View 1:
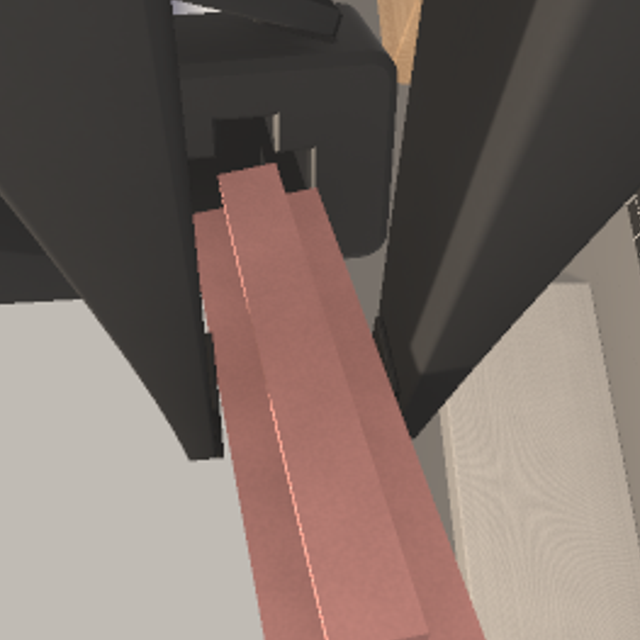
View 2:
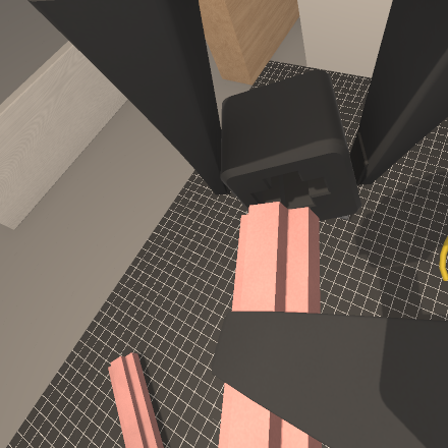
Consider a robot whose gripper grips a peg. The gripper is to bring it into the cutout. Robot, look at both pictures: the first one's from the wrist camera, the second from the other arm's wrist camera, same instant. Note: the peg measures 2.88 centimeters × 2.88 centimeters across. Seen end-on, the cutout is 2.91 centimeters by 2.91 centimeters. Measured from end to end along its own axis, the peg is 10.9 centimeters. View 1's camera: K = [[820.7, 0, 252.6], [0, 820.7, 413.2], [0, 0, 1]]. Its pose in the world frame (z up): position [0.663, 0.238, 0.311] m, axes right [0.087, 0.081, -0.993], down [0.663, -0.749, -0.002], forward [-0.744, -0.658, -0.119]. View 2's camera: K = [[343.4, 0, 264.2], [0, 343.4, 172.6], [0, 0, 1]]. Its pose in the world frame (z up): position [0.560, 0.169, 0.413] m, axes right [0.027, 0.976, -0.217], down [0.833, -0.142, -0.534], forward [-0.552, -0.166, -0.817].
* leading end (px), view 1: (255, 224)
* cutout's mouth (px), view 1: (248, 182)
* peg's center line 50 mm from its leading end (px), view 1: (299, 384)
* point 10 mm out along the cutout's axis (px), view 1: (252, 202)
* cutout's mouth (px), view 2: (291, 193)
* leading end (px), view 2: (279, 216)
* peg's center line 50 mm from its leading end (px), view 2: (273, 356)
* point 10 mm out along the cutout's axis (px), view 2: (293, 215)
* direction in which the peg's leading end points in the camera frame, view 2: [0.06, -0.88, 0.46]
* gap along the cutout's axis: 0.9 cm
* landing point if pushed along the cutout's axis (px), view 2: (278, 197)
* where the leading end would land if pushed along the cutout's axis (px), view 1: (251, 206)

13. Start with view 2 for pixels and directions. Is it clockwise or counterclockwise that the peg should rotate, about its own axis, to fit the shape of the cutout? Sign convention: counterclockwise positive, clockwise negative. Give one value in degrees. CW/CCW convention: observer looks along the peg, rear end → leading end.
-7

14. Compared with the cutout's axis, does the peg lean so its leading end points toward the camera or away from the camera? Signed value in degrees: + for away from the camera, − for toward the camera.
-5

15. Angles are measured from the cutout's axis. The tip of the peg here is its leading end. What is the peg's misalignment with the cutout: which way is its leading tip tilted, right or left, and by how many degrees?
Right, 7 degrees

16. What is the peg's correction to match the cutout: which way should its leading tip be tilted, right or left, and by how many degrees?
Left, 7 degrees

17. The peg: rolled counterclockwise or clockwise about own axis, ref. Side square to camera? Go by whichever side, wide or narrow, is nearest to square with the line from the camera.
counterclockwise

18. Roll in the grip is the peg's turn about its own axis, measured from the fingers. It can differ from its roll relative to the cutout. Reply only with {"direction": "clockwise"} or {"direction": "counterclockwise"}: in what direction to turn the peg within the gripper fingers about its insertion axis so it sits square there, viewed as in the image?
{"direction": "clockwise"}

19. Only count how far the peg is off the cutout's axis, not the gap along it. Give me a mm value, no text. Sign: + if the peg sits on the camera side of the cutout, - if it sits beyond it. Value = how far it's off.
-2

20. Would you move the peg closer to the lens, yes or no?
Yes
